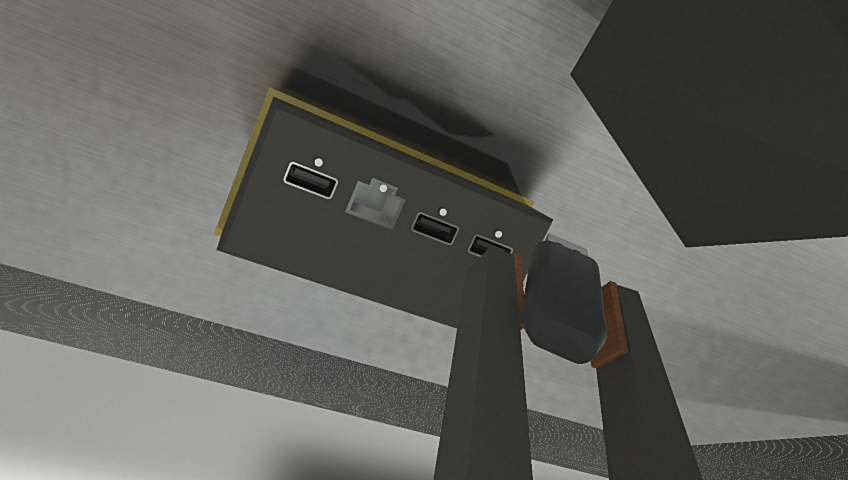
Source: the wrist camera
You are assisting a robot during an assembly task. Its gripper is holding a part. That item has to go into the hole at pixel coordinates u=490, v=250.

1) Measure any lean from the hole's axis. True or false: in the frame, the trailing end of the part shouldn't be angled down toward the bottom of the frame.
True
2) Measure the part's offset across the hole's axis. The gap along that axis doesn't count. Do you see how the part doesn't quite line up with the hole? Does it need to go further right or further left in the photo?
It needs to go further left.
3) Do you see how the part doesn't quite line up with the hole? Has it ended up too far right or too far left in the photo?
It's ended up too far right.
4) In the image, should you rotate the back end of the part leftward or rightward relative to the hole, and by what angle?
Rightward, 27°
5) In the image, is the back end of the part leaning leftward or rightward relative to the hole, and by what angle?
Leftward, 27°
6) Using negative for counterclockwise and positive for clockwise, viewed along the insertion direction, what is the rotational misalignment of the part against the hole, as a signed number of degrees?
-5°
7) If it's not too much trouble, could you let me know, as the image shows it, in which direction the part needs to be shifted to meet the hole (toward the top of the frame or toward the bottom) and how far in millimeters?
Toward the bottom of the frame, 3 mm
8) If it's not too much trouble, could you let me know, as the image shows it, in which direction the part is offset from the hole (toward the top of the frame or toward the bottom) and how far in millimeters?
Toward the top of the frame, 3 mm
